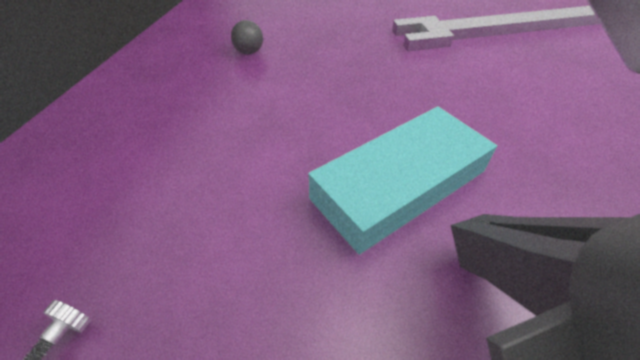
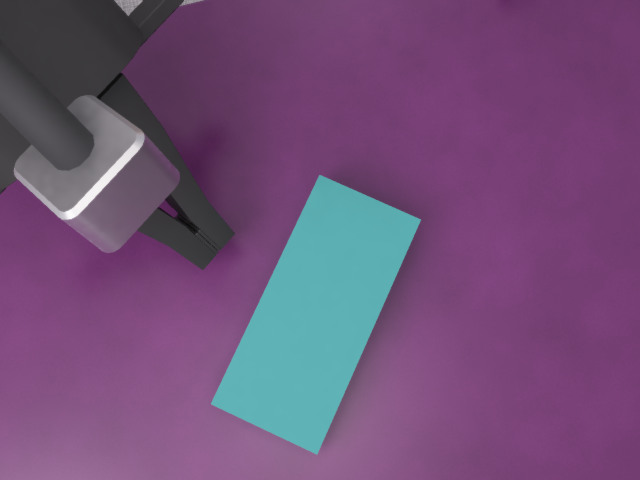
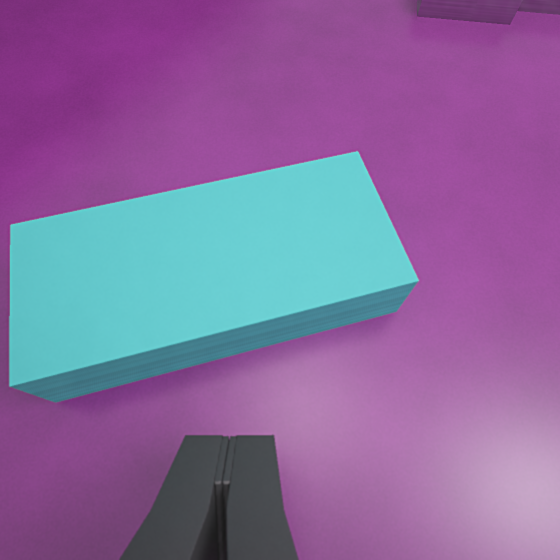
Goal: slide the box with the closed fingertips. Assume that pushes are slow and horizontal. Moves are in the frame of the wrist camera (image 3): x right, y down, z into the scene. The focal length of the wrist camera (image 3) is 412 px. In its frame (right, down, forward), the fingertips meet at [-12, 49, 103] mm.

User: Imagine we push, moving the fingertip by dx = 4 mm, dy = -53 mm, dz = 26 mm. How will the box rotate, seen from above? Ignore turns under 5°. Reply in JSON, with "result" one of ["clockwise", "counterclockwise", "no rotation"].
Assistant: {"result": "counterclockwise"}

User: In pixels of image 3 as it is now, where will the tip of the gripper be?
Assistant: [254, 265]

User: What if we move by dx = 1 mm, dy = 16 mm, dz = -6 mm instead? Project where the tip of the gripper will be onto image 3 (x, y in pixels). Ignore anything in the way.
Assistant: [232, 554]
